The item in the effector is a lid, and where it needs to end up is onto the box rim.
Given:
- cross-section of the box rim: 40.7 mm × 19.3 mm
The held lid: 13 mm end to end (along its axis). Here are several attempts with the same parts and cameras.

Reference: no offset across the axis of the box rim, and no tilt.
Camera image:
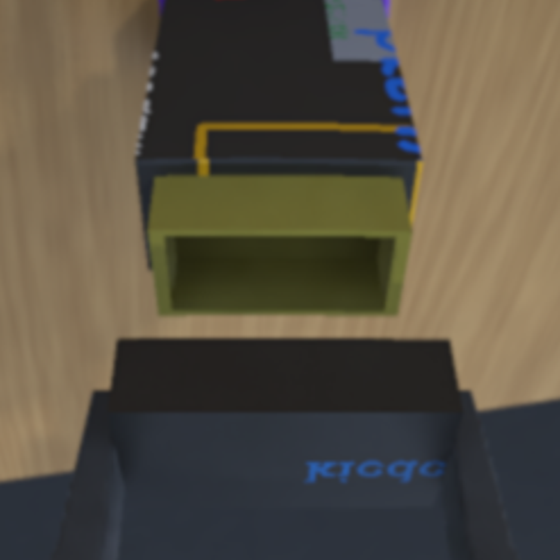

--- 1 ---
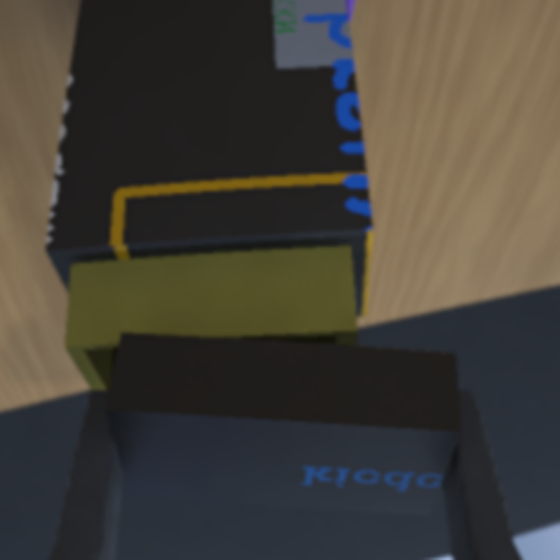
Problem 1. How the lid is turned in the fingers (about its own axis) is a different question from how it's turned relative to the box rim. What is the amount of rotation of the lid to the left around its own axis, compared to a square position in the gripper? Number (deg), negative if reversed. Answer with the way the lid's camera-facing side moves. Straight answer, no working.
0
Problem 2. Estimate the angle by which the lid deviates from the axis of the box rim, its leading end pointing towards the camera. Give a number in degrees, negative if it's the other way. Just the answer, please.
-11
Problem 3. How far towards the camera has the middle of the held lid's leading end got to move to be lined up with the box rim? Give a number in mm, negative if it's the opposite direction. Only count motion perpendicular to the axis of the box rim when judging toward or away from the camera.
-1
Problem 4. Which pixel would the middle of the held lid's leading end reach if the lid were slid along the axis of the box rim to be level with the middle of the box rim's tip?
(285, 362)

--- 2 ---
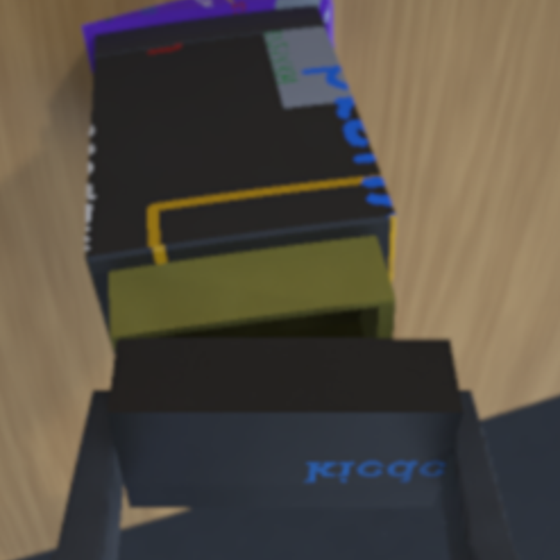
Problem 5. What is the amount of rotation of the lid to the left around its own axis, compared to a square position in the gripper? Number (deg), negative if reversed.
0
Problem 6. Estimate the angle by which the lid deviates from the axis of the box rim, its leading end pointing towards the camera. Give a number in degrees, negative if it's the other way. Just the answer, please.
0
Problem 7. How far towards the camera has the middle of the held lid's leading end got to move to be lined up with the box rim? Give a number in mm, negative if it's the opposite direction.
0
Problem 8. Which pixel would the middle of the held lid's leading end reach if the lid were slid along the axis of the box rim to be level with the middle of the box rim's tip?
(276, 356)

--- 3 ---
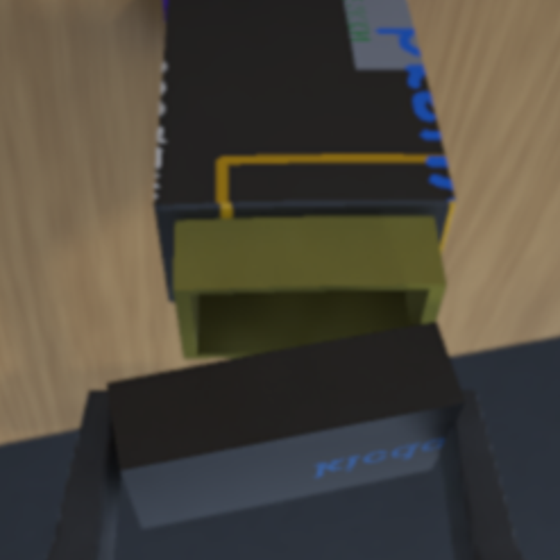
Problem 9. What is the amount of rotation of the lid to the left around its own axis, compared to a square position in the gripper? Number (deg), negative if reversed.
-1
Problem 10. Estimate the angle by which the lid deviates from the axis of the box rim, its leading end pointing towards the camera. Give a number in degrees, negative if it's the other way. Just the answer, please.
+4
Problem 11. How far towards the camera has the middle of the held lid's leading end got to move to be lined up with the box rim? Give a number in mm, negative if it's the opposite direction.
-5
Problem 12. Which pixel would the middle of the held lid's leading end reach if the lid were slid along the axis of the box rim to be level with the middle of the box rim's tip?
(269, 305)

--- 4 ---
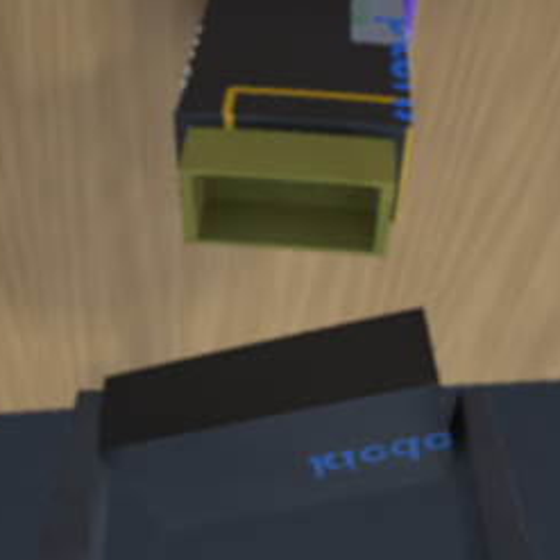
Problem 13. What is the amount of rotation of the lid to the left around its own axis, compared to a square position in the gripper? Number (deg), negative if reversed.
+17
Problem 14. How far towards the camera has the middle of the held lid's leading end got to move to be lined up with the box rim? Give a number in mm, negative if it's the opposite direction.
-13
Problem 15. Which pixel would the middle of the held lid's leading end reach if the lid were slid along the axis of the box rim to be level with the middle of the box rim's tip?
(303, 163)
